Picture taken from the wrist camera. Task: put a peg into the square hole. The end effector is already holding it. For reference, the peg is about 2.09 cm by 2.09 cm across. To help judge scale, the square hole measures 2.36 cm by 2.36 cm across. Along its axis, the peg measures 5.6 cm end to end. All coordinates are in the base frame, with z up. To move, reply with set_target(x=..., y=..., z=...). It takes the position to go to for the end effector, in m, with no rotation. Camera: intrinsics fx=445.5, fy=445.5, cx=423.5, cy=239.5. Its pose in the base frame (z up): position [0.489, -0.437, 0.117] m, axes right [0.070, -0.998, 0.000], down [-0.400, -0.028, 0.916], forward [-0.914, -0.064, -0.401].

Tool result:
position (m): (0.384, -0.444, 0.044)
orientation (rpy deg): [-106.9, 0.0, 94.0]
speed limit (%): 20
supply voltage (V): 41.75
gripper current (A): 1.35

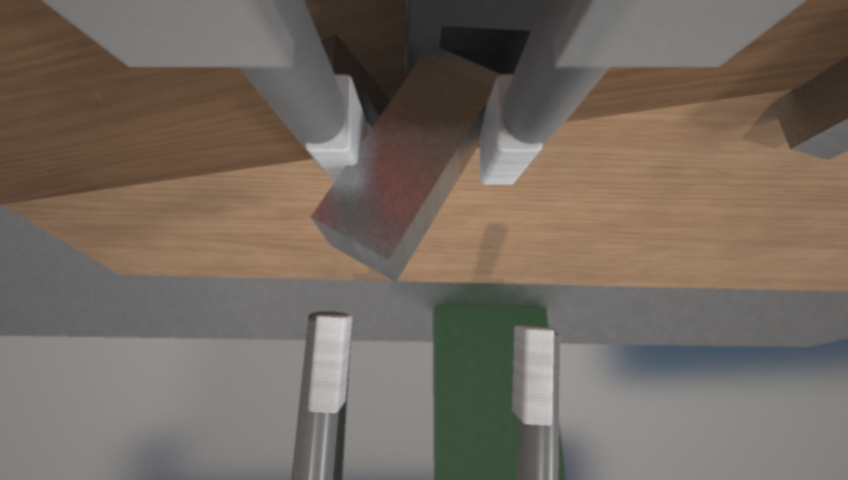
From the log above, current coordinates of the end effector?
(0.384, -0.444, 0.044)

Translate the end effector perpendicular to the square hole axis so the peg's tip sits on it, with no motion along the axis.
set_target(x=0.385, y=-0.448, z=0.044)

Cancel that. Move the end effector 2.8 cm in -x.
set_target(x=0.356, y=-0.444, z=0.044)
